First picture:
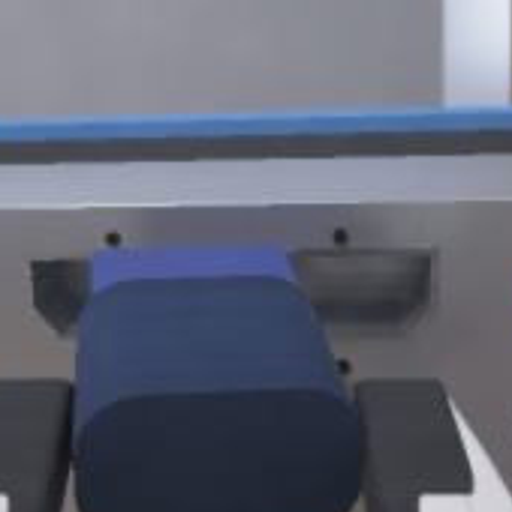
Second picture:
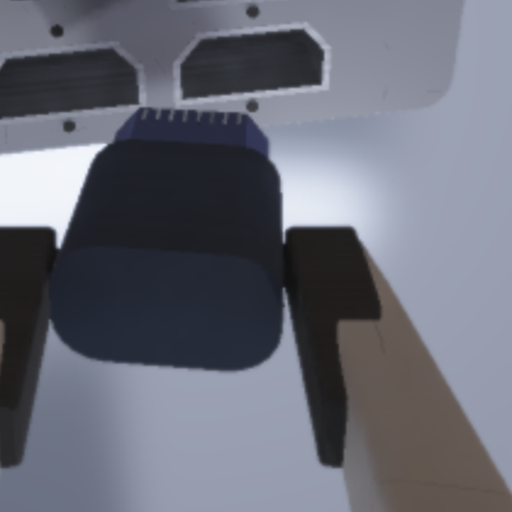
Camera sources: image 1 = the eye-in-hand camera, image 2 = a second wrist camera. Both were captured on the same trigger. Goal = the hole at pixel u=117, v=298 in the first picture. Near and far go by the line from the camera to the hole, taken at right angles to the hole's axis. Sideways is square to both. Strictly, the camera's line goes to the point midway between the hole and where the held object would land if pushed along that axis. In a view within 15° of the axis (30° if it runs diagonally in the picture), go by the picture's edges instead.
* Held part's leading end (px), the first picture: (187, 286)
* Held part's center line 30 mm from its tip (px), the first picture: (211, 420)
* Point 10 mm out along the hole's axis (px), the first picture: (100, 322)
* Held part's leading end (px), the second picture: (192, 141)
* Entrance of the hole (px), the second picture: (252, 63)
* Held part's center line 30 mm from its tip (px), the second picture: (172, 264)
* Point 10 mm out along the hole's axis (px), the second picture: (265, 99)
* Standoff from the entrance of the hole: 11.6 mm
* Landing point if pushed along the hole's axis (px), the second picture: (182, 97)
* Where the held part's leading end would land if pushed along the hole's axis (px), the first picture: (199, 261)
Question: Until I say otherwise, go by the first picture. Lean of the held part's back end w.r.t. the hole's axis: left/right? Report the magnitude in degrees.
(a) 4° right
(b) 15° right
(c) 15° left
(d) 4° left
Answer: b
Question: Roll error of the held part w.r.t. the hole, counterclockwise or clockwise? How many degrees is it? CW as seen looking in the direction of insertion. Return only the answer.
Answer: Clockwise, 3°
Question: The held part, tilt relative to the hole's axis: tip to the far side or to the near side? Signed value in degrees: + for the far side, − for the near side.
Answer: -1
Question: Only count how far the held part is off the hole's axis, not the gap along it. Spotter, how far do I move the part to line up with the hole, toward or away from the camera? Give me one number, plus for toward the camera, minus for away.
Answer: -10.5 mm
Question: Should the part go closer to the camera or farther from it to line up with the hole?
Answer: Farther
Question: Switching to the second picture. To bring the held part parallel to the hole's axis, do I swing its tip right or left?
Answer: Left
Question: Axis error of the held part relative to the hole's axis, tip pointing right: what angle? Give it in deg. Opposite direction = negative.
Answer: +10
